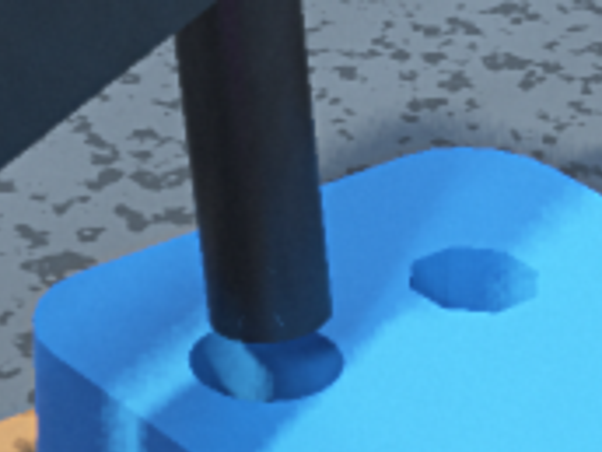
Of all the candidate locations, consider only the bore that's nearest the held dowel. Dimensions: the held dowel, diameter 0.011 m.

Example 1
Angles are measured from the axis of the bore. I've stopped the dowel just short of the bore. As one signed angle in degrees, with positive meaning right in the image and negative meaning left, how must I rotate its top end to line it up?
7°
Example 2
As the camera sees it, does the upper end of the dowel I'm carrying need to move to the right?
Yes
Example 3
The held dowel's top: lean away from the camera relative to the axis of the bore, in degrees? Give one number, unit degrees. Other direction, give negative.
4
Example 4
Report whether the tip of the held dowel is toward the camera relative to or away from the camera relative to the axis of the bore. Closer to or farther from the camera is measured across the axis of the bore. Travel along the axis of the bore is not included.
away
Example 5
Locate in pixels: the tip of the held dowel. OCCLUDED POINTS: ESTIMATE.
(271, 314)
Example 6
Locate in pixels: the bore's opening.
(266, 360)
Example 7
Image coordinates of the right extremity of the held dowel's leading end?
(333, 309)
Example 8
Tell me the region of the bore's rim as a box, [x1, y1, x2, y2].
[188, 320, 344, 402]
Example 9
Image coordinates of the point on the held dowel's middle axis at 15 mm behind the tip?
(253, 155)
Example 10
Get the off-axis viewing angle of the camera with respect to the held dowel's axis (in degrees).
64
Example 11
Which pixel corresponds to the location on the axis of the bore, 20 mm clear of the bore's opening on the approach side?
(270, 155)
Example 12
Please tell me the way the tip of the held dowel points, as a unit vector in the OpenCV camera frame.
[0.08, 0.80, 0.59]
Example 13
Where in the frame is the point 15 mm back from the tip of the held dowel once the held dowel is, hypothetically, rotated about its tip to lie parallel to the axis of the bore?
(274, 160)
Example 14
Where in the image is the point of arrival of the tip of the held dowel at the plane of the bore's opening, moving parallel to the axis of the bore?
(270, 351)
